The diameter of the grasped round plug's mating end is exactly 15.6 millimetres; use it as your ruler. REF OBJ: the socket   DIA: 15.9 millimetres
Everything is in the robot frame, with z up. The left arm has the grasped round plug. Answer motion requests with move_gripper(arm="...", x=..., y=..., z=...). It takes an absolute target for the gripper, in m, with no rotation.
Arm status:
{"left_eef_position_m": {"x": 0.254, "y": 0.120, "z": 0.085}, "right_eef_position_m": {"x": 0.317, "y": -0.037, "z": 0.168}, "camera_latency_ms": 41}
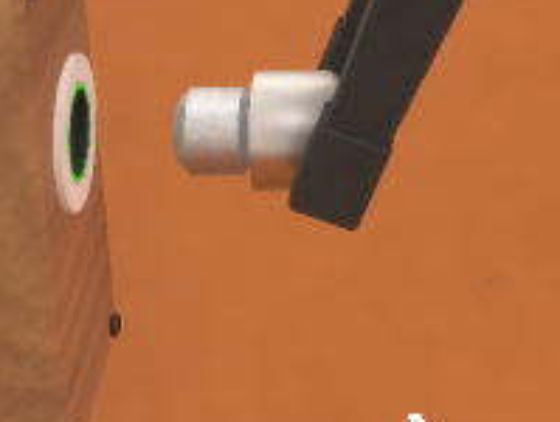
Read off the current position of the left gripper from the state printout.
{"x": 0.254, "y": 0.120, "z": 0.085}
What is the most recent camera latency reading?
41 ms
